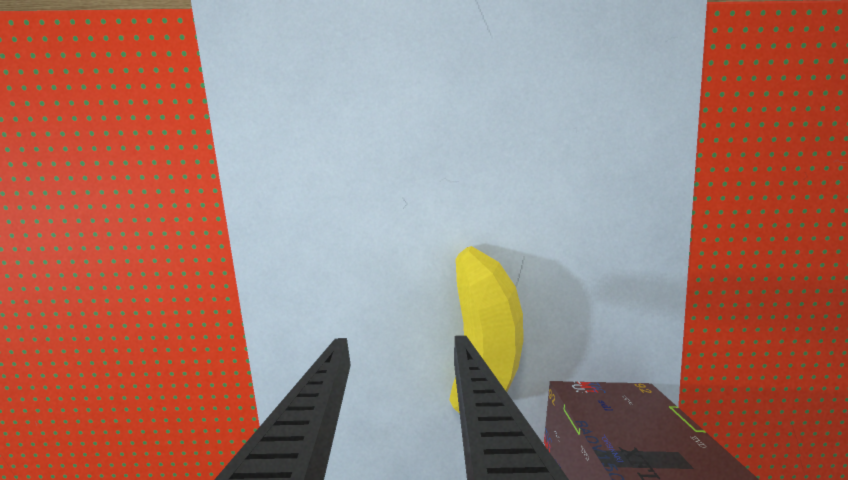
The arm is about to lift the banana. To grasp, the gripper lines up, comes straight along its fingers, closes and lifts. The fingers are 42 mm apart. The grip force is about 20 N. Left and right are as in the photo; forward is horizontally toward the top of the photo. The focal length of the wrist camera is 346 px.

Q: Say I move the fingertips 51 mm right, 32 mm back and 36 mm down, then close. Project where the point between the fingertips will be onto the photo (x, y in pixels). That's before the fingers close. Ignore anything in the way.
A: (505, 375)

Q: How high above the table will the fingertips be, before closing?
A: 41 mm

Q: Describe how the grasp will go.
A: The fingers miss it, and close on air.
